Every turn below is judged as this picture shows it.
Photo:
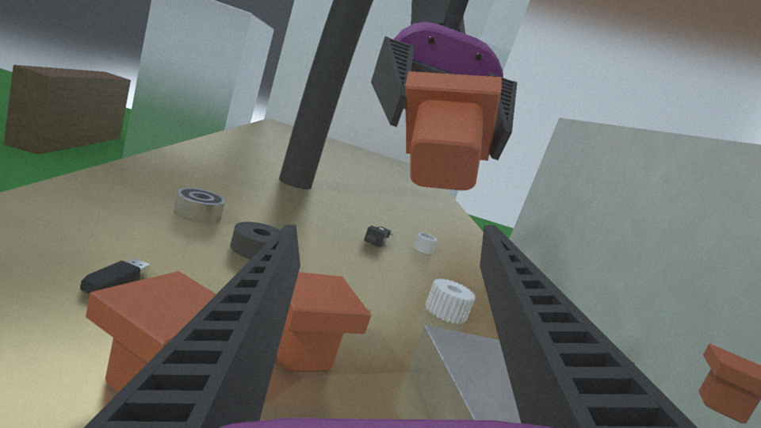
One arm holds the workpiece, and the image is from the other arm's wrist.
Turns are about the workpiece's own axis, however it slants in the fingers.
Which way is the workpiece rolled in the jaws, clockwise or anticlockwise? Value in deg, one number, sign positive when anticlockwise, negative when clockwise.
+18

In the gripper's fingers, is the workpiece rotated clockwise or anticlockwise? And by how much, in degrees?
anticlockwise, 18°

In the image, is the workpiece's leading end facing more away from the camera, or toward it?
toward
